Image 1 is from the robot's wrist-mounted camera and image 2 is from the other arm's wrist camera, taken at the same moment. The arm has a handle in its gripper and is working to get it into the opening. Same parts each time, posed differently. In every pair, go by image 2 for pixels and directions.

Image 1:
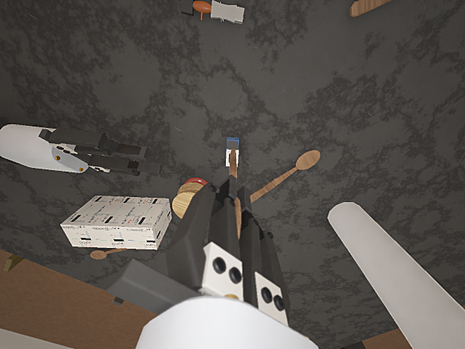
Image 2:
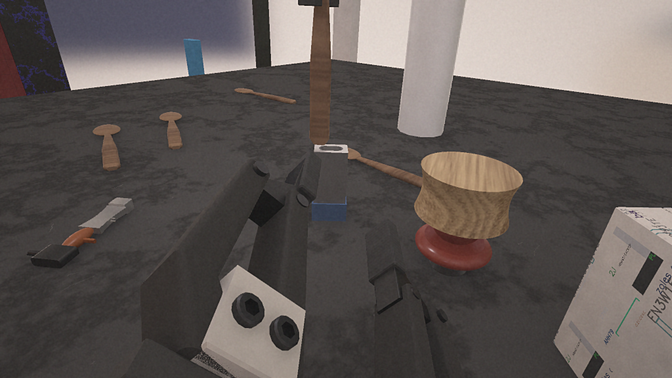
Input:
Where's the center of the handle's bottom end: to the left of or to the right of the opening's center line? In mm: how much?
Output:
8.3 mm left

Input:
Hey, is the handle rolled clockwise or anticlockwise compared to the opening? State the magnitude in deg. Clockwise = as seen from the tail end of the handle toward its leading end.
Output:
9° clockwise

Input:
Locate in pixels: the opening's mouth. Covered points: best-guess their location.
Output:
[331, 148]

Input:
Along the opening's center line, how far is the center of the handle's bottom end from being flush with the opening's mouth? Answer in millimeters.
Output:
2.7 mm

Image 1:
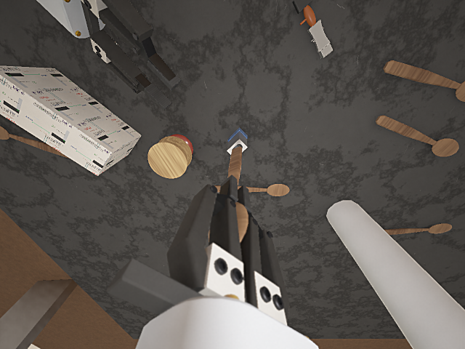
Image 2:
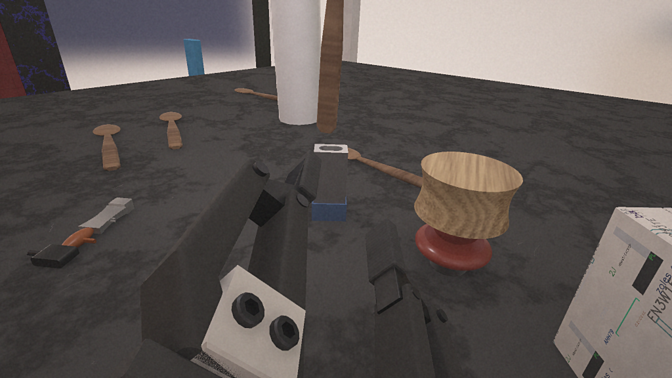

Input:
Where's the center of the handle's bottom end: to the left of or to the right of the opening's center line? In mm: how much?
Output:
3.8 mm left

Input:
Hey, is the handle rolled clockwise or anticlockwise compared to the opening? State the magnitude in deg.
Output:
20° clockwise

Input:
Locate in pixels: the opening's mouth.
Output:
[331, 148]

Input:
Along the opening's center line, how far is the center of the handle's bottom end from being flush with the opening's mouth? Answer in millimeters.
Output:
12.8 mm

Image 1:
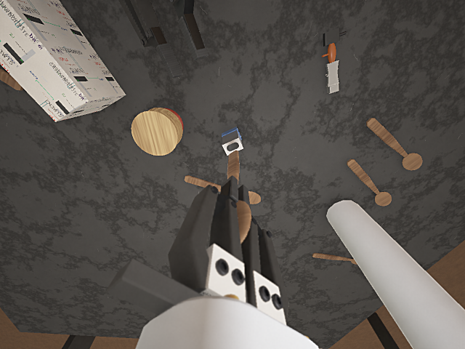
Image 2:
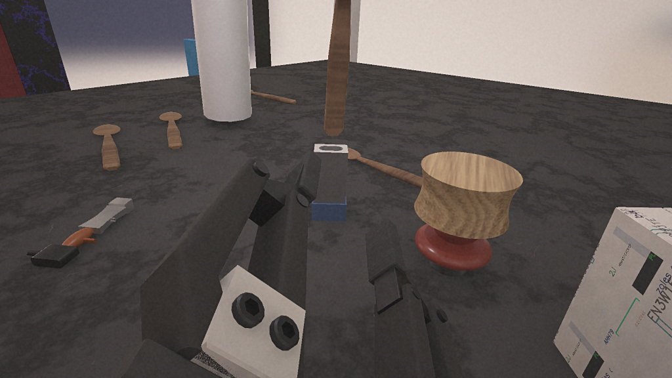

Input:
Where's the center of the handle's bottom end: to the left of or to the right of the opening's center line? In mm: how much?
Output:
1.1 mm right

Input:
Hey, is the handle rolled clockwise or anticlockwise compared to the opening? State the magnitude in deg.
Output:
9° anticlockwise

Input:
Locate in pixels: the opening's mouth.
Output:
[331, 148]

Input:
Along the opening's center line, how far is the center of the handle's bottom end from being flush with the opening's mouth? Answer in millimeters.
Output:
8.2 mm
